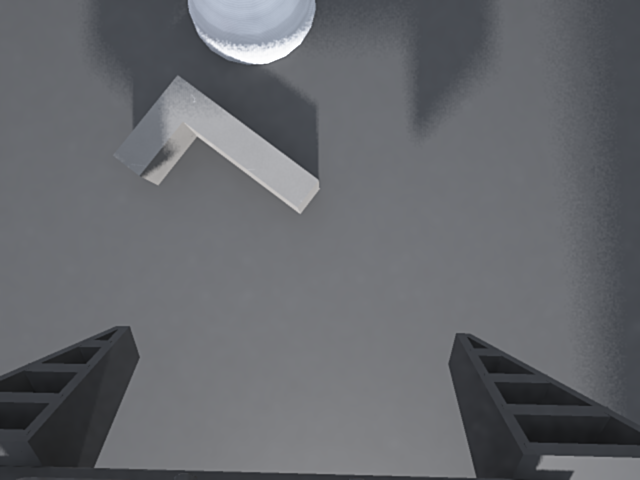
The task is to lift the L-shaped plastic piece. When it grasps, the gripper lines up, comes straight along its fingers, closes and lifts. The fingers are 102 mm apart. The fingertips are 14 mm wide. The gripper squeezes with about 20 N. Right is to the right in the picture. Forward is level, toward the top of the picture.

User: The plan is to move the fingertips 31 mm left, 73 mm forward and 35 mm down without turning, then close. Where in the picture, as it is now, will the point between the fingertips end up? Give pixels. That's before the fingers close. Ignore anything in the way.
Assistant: (228, 154)

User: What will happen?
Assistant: It's held firmly, and lifts cleanly.
